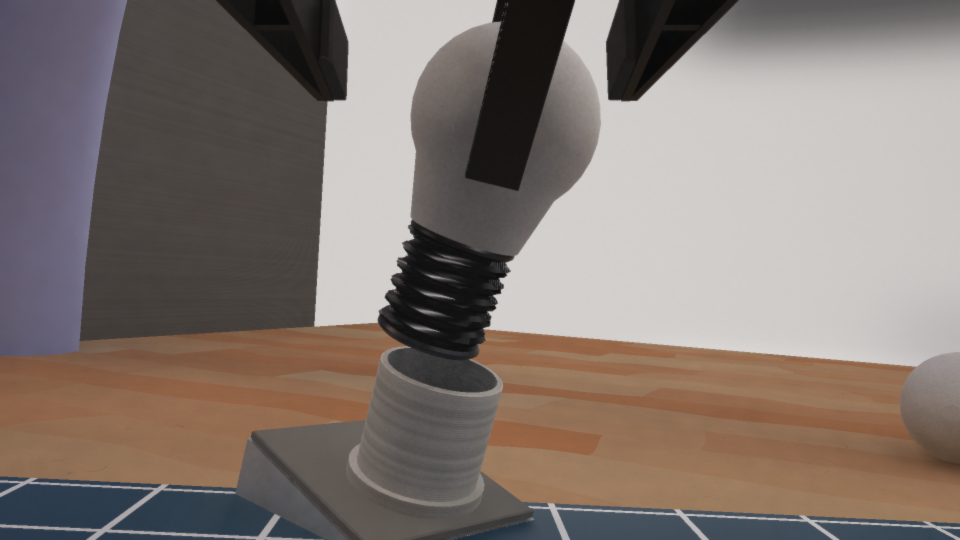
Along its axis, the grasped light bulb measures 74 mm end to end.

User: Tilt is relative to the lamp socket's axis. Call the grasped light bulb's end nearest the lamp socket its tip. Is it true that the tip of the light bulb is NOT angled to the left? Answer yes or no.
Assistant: no

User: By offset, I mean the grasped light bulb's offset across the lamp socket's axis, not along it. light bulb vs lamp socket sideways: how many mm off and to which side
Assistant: 5 mm, left

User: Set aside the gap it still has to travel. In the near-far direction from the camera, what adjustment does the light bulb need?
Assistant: Move it farther from the camera.

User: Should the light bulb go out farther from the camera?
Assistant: Yes

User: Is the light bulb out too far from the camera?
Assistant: No
